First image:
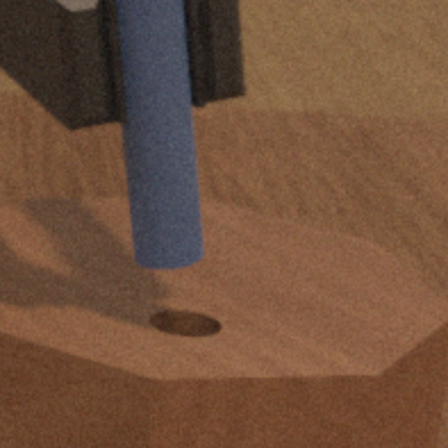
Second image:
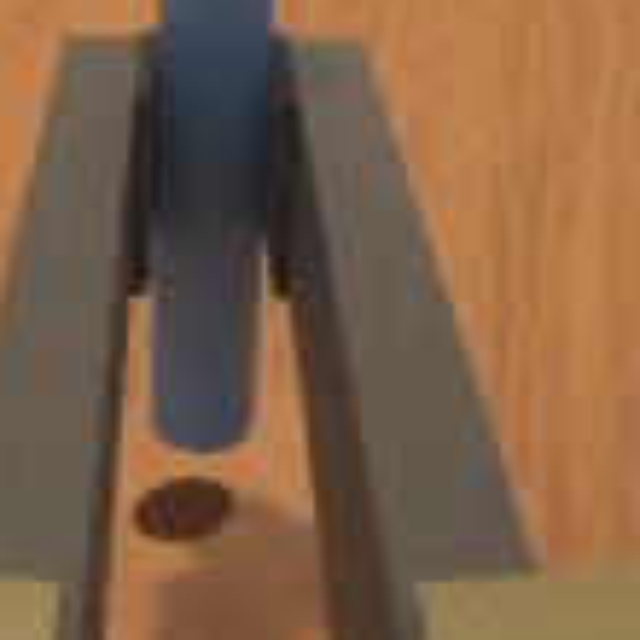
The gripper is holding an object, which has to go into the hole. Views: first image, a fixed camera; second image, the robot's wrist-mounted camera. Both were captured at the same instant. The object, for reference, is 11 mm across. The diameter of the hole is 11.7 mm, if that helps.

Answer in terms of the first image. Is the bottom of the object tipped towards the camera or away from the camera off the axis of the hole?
away
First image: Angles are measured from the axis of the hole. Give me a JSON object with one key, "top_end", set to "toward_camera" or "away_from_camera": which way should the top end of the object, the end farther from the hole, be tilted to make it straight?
{"top_end": "away_from_camera"}
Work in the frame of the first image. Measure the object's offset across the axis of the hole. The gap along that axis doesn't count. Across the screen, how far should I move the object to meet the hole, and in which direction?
4 mm to the right
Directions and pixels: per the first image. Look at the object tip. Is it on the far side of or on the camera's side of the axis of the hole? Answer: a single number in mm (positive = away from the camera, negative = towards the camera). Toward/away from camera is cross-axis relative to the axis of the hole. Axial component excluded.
-2
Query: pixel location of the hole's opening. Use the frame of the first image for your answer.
(185, 323)
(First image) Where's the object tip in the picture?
(169, 255)
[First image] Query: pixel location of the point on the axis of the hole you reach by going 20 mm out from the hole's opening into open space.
(198, 204)
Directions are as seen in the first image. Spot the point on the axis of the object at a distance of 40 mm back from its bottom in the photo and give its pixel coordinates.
(146, 8)
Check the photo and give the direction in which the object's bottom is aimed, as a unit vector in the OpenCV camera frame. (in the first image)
[0.09, 0.92, 0.38]
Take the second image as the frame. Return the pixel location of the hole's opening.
(184, 509)
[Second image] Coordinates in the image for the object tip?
(201, 423)
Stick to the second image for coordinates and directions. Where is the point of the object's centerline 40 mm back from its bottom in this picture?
(212, 83)
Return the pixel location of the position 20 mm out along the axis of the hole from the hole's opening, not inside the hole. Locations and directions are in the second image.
(149, 365)
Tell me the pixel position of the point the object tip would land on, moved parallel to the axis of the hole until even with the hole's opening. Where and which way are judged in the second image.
(220, 504)
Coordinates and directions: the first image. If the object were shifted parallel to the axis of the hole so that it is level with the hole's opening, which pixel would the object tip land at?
(162, 324)
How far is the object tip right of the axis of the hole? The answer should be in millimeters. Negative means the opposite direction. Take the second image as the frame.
+4
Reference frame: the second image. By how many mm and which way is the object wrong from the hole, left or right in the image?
4 mm right
